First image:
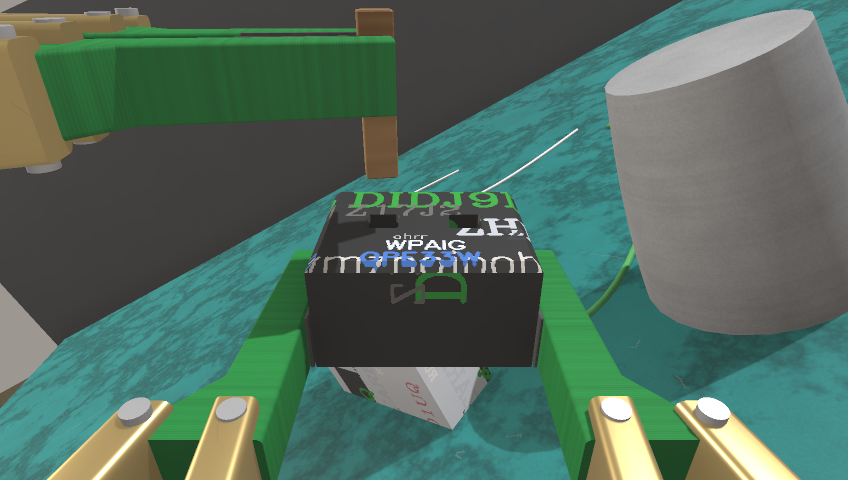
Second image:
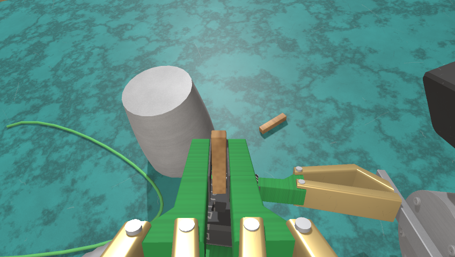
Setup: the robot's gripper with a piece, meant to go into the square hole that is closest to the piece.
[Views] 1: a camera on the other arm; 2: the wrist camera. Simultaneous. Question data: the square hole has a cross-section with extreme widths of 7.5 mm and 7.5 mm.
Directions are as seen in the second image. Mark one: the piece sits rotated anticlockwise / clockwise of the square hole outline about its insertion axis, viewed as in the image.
anticlockwise
